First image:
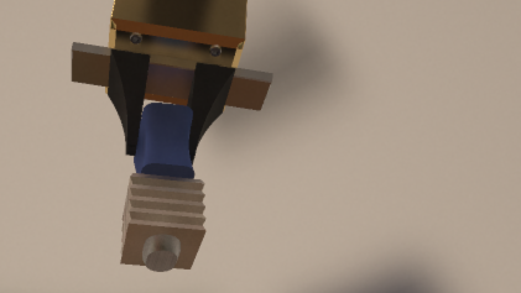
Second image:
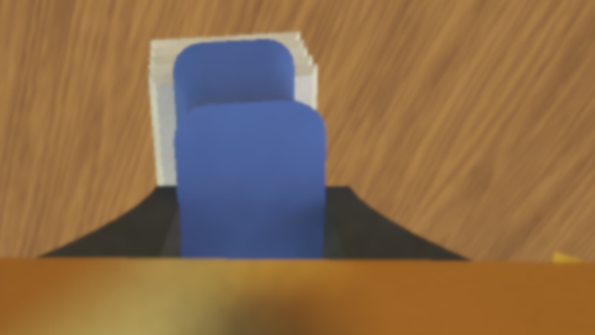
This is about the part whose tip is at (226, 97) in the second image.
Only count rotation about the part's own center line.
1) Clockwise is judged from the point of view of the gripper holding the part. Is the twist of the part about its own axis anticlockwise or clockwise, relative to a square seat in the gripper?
anticlockwise
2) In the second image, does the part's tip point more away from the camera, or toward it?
away
